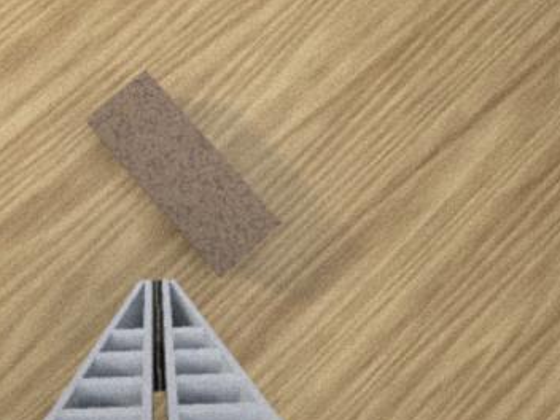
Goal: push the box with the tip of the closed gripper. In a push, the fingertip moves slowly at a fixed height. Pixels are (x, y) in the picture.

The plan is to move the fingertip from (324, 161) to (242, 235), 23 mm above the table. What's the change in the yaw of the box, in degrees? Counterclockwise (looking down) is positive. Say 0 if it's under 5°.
-26
